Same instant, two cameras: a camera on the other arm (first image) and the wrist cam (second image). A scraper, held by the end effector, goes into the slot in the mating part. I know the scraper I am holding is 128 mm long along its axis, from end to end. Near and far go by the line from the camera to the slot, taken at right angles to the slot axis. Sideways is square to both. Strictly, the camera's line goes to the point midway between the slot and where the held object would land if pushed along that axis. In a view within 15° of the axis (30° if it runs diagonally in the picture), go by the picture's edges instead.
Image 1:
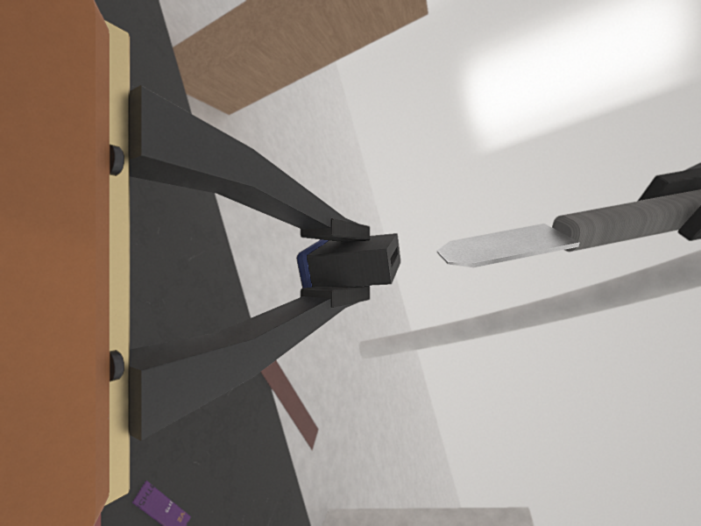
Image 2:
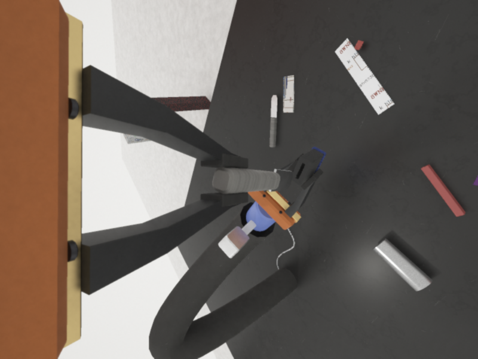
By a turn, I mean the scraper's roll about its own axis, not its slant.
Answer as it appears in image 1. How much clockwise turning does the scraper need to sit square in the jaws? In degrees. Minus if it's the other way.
16

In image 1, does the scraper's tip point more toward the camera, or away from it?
toward
